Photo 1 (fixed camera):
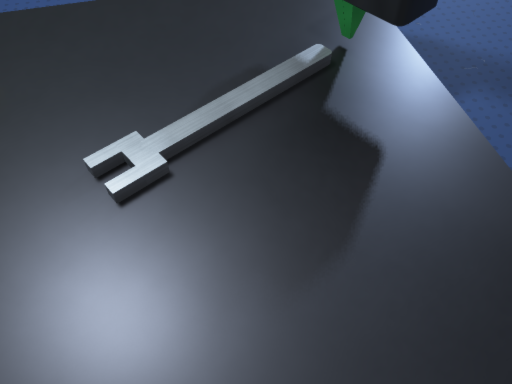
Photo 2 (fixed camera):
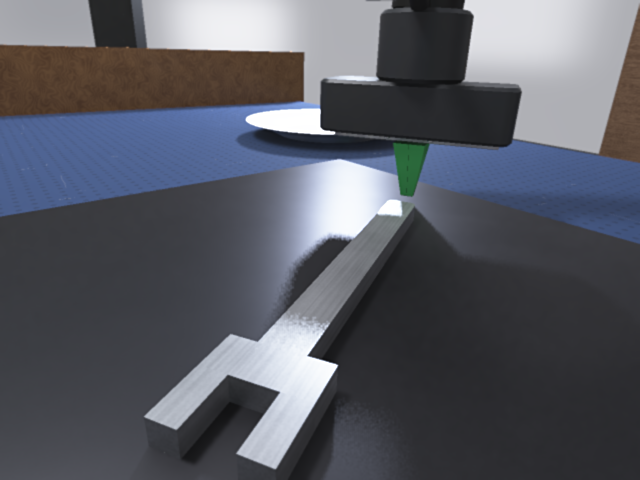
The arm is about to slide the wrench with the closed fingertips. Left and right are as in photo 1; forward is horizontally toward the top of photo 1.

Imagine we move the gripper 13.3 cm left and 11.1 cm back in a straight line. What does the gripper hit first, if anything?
The wrench
